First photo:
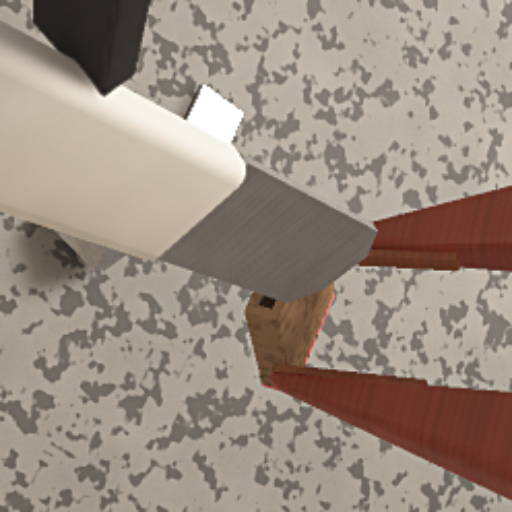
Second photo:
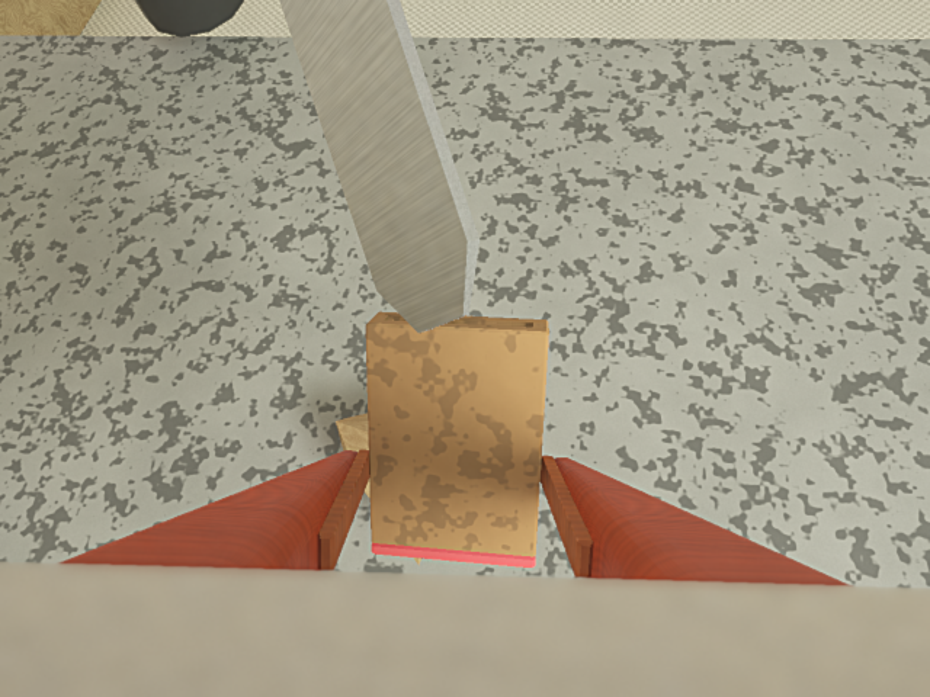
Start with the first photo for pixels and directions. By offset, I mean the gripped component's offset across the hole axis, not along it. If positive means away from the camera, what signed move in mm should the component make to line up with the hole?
+6 mm
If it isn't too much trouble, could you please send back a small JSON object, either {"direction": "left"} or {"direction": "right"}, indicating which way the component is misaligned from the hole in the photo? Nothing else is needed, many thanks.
{"direction": "right"}
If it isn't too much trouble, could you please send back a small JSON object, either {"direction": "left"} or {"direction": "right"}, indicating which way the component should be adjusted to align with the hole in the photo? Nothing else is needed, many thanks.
{"direction": "left"}
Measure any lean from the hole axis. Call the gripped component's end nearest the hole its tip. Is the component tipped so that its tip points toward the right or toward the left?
Its tip points toward the right.
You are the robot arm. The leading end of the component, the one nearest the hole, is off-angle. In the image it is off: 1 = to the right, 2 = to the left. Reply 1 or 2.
1
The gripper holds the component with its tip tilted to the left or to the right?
The tip is tilted to the right.
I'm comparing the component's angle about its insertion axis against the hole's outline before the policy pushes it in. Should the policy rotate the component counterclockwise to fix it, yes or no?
Yes.
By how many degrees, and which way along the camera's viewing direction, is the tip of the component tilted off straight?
14° away from the camera
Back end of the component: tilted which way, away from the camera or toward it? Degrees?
Toward the camera, 14°
